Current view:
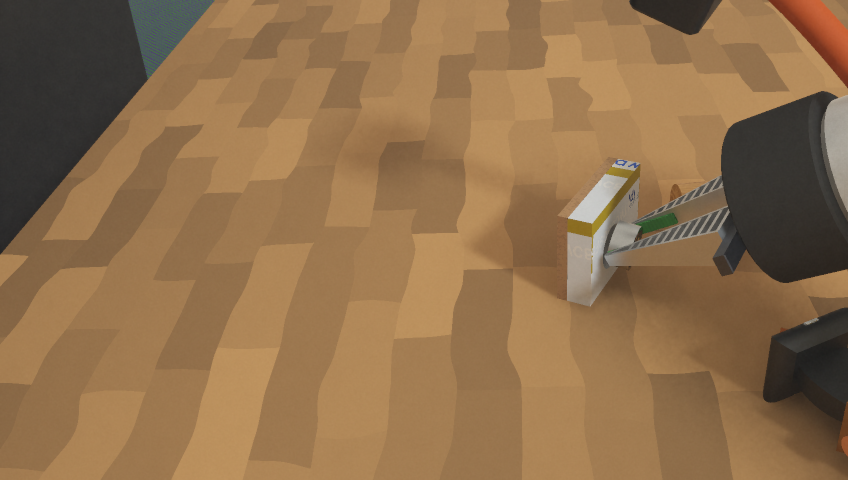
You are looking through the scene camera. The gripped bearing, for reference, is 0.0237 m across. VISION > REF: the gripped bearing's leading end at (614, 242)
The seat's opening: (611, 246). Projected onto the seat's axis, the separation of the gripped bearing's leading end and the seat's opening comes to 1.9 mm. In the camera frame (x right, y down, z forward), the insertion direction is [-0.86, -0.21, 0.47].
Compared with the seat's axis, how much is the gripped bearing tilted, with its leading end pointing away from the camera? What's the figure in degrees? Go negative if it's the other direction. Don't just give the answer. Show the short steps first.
If it were straight, the gripped bearing would be seen about 73° from end-on
It's seen about 81° from end-on
Its back end leans 81 - 73 = 8° away from the camera, so its leading end points towards the camera
Answer: -8
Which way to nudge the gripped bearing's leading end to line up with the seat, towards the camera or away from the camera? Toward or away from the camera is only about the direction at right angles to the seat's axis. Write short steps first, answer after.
Leading end at (614, 242), seat at (611, 246)
Gap along the axis ≈ 1.9 mm
Pushed straight in, it lands at (610, 241)
Its miss has a component of 2.1 px towards the camera
Scale that way ≈ 0.56 px/mm
Offset = 2.1 / 0.56 = 3.8 mm
Answer: away
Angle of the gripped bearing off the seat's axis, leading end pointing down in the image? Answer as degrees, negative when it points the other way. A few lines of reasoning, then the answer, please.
Leading end at (614, 242)
10 mm back along its center line: (632, 247)
If it were straight, that would be at (632, 246)
The difference has a component of 1.4 px down in the image
At about 1.95 px/mm, that's 1.4 / 1.95 = 0.7 mm
Its back end leans asin(0.7 / 10) = 4° that way, so its leading end points up in the image
Answer: -4
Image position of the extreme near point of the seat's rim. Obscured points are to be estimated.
(604, 244)
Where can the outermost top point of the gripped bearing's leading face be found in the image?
(620, 220)
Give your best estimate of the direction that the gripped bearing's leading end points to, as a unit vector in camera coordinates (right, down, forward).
[-0.89, -0.29, 0.35]
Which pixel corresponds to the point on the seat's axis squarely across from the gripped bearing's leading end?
(614, 247)
